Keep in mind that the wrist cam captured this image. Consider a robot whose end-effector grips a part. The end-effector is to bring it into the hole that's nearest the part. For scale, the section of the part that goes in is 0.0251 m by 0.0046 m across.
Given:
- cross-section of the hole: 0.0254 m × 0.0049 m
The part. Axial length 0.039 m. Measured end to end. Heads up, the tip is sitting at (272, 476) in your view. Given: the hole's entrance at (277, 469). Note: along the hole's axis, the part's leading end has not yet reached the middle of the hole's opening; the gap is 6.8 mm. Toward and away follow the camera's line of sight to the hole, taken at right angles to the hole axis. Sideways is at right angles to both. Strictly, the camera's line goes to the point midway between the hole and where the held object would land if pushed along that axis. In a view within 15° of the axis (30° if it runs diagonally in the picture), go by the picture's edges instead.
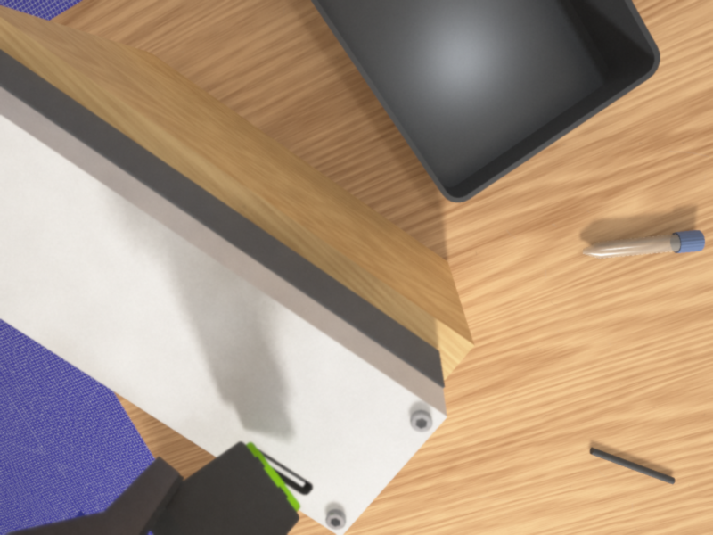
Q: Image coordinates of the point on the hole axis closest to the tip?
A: (271, 484)
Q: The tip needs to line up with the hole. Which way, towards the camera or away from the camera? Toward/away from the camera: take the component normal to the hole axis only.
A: Away
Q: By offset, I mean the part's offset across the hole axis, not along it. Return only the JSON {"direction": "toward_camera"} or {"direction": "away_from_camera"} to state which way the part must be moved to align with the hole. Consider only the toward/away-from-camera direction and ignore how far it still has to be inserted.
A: {"direction": "away_from_camera"}
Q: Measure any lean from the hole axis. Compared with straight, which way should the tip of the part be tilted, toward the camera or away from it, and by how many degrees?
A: Toward the camera, 5°
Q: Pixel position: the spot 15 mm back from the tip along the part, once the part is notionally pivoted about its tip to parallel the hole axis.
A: (257, 513)
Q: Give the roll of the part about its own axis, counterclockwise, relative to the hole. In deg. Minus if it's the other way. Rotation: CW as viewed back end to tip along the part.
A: -8
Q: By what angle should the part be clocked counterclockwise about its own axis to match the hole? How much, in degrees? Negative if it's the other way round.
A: 8
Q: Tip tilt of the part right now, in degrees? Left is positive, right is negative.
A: -18°
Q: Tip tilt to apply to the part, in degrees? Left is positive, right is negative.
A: +18°
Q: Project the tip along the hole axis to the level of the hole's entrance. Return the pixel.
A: (277, 462)
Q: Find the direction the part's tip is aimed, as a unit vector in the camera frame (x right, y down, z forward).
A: [0.35, -0.07, 0.93]
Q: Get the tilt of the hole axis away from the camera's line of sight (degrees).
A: 41
